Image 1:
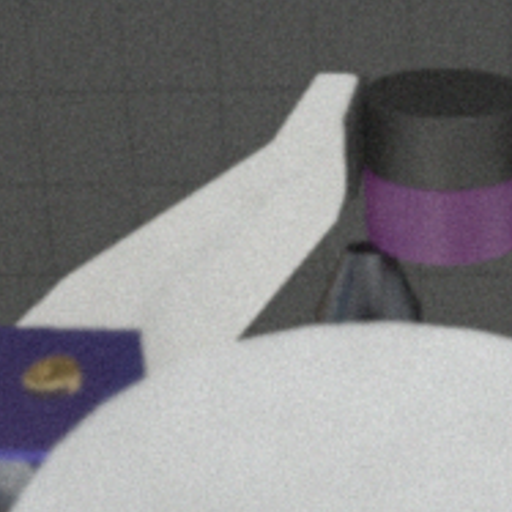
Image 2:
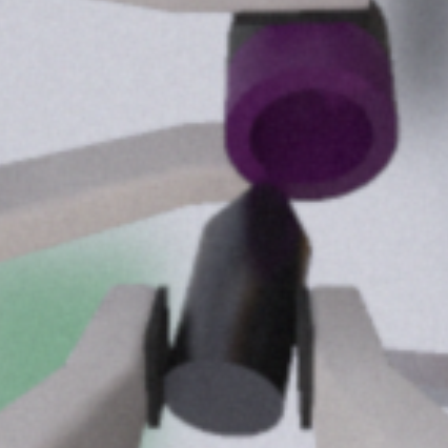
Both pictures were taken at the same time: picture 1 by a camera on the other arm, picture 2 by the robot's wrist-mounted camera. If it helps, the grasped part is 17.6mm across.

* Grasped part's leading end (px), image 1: (368, 247)
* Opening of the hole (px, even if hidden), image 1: (445, 227)
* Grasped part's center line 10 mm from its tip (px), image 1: (368, 305)
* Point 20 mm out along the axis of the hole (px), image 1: (444, 330)
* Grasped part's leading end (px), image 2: (266, 200)
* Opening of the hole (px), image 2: (311, 138)
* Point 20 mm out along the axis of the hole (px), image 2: (314, 232)
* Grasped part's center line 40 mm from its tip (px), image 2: (222, 397)
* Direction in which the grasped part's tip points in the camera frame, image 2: [0.18, -0.76, 0.62]
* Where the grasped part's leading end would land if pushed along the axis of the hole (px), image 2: (266, 197)
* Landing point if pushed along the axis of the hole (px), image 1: (368, 243)
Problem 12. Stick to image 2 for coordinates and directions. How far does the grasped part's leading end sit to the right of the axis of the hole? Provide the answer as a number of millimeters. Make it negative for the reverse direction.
-7.2
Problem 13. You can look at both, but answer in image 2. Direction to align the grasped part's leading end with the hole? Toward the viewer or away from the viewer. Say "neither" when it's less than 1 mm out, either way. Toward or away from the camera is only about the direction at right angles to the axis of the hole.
Toward
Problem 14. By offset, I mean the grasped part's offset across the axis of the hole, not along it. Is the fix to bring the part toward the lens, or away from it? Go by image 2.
Toward the lens, 12.1 mm.
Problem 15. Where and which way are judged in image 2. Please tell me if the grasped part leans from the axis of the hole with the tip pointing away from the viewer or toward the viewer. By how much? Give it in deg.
Away, 1°
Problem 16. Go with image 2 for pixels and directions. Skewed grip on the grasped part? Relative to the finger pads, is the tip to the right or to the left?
Right
